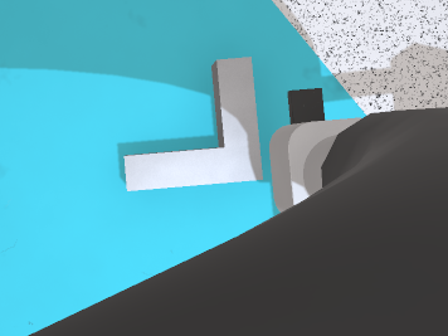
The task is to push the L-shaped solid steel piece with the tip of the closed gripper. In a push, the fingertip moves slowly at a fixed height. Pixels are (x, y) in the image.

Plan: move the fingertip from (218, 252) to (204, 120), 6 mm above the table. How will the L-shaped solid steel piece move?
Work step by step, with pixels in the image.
In the image, it goes mostly up.
The center of mass is at (208, 141).
The push's line passes through the center of mass.
Pushing up, through the center of mass, slides it with almost no turn.
Answer: It slides along with almost no turn.
